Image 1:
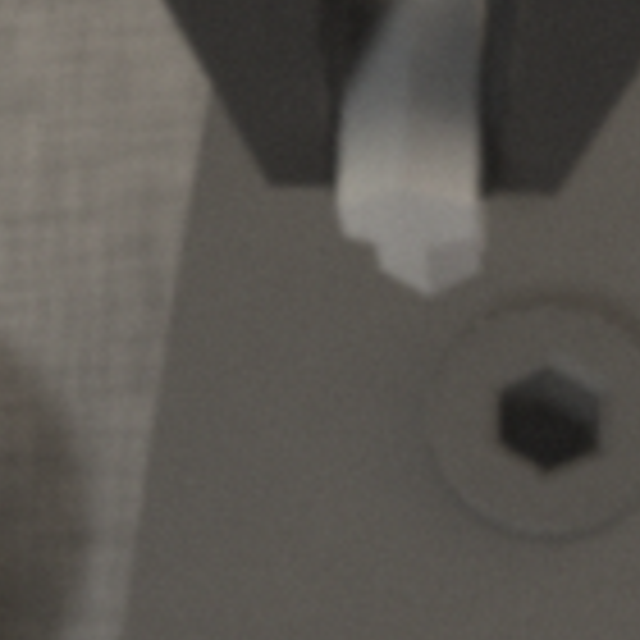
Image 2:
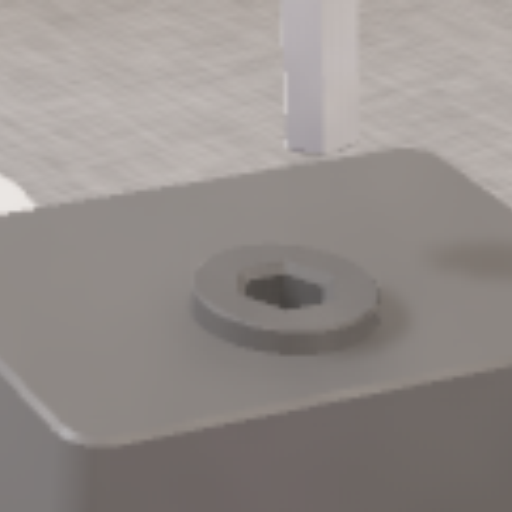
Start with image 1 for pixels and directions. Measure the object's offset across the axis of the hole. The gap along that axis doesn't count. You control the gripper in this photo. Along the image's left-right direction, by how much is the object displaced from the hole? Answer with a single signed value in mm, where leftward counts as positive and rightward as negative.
+12.0 mm
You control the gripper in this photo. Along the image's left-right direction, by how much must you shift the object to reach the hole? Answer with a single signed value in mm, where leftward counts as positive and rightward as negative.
-12.0 mm
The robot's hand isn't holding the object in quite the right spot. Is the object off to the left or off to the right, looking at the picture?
It's off to the left.
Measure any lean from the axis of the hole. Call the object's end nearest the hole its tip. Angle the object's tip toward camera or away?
toward
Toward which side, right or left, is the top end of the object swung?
left
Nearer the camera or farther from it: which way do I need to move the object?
Nearer the camera.
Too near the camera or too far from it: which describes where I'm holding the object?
Too far from it.
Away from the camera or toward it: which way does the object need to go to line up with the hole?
toward
